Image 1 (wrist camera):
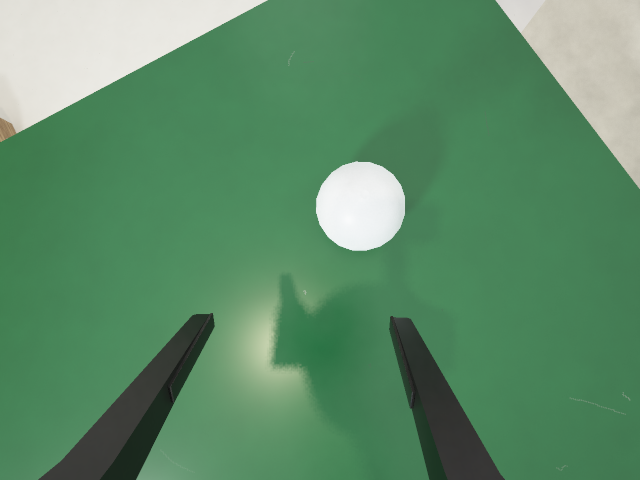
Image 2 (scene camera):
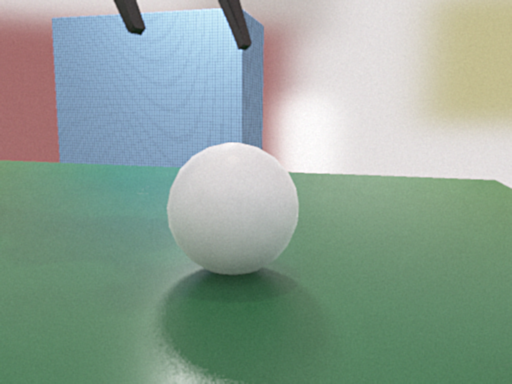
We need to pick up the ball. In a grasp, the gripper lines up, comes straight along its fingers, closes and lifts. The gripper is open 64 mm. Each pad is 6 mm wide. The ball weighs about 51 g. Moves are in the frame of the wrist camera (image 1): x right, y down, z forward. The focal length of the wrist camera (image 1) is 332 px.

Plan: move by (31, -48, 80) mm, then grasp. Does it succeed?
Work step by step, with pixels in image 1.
Open fingertips: (307, 209) and (413, 209)
Their height above the table: 33 mm
Way in: clear.
The fingers overlap it by 21 mm from their tips.
Width at the pads: 52 mm
Once gripped, the pads press on it about 15° from head-on.
Weight: about 51 g
Center of mass: (360, 206)
The pads can hold that.
Answer: Yes.

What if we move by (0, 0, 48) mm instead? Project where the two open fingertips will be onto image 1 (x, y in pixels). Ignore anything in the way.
(243, 297) and (369, 299)

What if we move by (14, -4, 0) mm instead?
(251, 308) and (427, 311)
